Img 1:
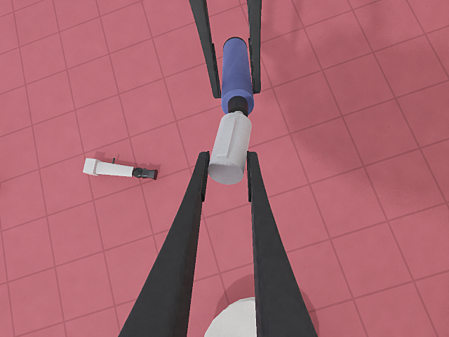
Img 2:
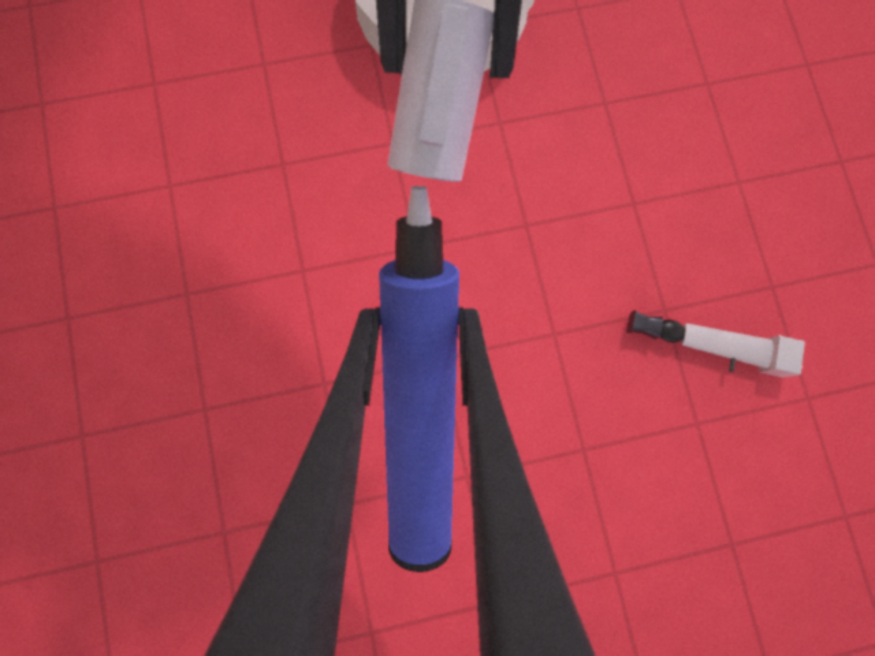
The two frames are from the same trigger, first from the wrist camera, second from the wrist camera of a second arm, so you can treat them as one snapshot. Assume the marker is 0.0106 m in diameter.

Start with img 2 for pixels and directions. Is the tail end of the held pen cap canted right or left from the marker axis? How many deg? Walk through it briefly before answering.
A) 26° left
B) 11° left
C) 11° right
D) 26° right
Leading end at [424, 173]
20 mm back along its center line: [444, 65]
If it were straight, that would be at [424, 62]
The difference has a component of 20.2 px right
At about 5.45 px/mm, that's 20.2 / 5.45 = 3.7 mm
Its tail end leans asin(3.7 / 20) = 11° that way, so its leading end points left
So: C
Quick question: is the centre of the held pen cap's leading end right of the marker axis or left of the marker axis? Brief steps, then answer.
Leading end at [424, 173], marker at [419, 187]
Gap along the axis ≈ 3.1 mm
Pushed straight on, it lands at [424, 189]
Its miss has a component of 5.4 px right
Scale that way ≈ 5.0 px/mm
Offset = 5.4 / 5.0 = 1.1 mm
So: right
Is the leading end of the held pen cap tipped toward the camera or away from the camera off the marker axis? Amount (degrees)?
toward, 8°
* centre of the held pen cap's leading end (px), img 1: [236, 124]
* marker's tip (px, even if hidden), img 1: [238, 123]
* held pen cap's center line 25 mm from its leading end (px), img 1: [227, 164]
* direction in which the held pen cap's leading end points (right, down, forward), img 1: [0.17, -0.75, 0.64]
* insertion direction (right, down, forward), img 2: [-0.01, 0.89, 0.46]
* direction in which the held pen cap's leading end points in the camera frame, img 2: [-0.19, 0.93, 0.33]
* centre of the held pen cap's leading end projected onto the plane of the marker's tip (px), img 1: [235, 121]
